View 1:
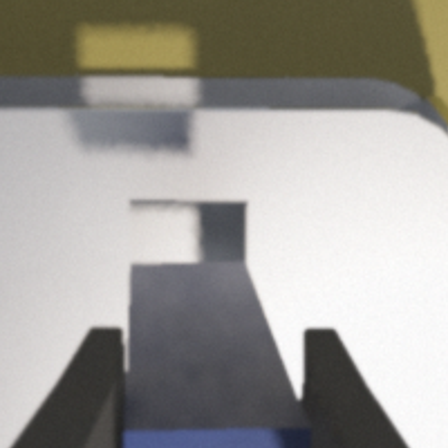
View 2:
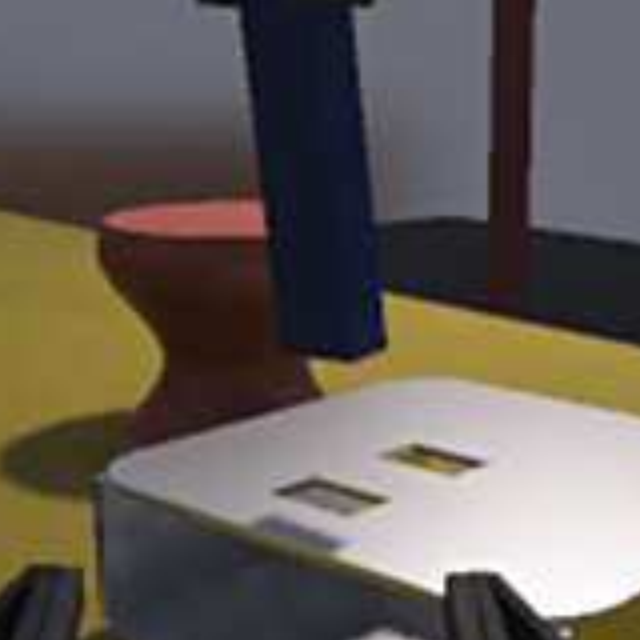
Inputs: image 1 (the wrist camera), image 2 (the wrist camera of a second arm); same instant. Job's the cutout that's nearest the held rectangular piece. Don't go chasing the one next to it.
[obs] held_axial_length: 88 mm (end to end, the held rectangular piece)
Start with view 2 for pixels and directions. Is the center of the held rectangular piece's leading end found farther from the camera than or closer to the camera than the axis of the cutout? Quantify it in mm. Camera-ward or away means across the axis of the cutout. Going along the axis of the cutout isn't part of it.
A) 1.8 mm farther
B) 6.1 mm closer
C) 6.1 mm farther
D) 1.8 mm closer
A

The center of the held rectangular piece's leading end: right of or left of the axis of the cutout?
right

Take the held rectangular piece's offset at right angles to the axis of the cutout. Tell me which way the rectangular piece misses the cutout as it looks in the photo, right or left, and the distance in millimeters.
Right, 0.8 millimeters

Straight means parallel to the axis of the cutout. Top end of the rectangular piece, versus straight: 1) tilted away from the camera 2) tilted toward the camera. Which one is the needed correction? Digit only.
1

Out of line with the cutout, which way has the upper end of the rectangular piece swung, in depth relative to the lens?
Toward the lens

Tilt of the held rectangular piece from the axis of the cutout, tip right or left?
right

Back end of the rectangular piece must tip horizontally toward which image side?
Right

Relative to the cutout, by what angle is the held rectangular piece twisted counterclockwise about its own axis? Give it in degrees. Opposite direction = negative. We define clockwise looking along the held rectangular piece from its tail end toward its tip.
0

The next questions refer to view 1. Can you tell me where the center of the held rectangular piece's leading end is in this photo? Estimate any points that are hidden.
x=188, y=295

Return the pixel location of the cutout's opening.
x=188, y=236

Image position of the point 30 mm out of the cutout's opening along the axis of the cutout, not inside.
x=184, y=285

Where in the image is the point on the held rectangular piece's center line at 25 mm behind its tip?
x=194, y=332

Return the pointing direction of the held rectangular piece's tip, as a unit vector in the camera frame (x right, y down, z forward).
[-0.06, -0.20, 0.98]

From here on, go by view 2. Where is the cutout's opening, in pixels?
x=329, y=496

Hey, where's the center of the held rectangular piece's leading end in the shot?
x=333, y=352

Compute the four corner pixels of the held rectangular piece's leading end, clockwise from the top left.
x=280, y=354, x=317, y=340, x=388, y=349, x=351, y=364

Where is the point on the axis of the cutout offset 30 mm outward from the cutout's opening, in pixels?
x=329, y=351

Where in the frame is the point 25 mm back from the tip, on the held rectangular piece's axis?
x=320, y=229

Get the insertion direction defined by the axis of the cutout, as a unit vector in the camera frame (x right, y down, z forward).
[0.00, 0.98, 0.18]

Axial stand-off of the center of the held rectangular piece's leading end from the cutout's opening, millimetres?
29.6 mm

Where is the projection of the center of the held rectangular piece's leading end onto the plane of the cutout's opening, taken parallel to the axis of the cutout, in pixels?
x=333, y=493

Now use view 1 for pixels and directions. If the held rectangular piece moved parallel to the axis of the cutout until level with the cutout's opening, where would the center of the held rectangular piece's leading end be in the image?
x=192, y=245

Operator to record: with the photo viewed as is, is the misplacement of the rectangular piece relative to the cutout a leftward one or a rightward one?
Rightward
